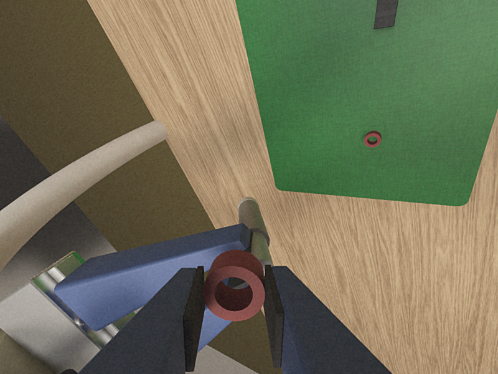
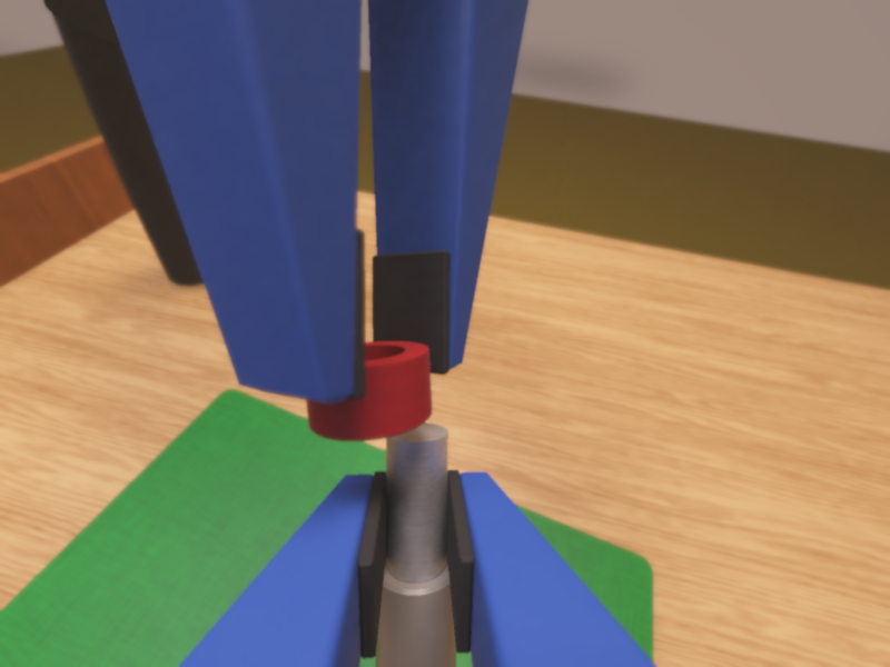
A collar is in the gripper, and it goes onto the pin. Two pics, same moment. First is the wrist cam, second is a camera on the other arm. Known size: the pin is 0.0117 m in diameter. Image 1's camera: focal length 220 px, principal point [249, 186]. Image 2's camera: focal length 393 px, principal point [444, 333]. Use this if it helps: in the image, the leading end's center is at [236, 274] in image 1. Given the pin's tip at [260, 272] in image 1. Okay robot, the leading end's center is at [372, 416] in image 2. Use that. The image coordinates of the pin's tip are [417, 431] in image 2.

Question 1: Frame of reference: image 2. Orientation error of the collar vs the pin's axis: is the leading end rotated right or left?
right

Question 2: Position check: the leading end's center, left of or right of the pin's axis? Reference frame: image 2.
left

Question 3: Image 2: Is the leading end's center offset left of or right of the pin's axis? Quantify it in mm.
7.9 mm left

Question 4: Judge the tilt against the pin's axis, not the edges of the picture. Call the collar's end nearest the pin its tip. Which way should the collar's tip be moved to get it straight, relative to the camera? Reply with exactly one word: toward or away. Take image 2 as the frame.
toward

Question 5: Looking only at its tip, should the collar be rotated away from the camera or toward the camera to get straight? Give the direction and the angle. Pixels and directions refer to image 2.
Toward the camera, 4.5°

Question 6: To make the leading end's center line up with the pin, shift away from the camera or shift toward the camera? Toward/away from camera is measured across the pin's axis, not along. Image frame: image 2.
away
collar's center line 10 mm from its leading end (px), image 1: [233, 292]
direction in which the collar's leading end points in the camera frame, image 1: [0.04, -0.21, 0.98]
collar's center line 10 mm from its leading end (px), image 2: [367, 358]
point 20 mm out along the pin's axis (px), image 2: [417, 325]
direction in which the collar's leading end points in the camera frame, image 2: [0.05, 0.99, 0.16]
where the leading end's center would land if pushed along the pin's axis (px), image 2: [372, 444]
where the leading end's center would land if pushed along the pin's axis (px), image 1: [236, 266]
